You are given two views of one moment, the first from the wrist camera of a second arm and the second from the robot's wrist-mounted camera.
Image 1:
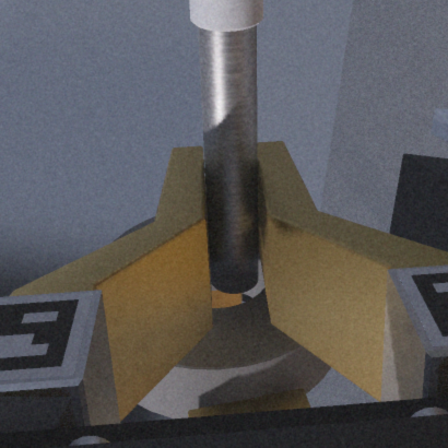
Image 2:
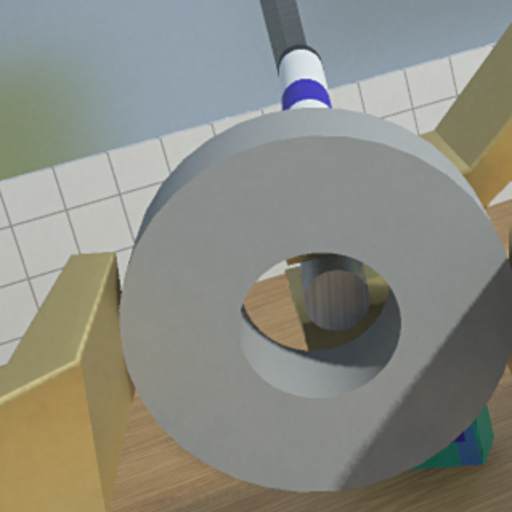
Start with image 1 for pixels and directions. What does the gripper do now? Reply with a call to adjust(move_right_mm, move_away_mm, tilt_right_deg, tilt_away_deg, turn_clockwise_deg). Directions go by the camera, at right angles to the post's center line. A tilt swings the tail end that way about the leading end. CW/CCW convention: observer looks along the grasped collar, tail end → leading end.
adjust(3.5, -2.5, 0, 0, 0)
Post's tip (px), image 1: (234, 278)
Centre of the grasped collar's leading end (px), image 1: (217, 272)
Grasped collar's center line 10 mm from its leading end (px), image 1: (218, 309)
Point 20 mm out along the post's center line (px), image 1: (236, 350)
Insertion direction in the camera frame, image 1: [-0.01, -0.88, -0.48]
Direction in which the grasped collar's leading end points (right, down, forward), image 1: [-0.01, -0.88, -0.48]
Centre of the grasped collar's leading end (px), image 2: (315, 284)
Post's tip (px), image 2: (336, 300)
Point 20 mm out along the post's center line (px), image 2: (347, 367)
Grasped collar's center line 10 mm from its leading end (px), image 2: (318, 315)
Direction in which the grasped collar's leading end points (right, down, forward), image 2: [-0.06, -0.40, 0.91]
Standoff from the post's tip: 0.4 mm
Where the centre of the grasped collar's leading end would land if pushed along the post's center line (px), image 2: (315, 283)
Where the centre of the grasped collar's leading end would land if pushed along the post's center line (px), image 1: (217, 271)
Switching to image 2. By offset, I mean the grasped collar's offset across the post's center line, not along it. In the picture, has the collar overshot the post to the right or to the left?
It has overshot to the left.
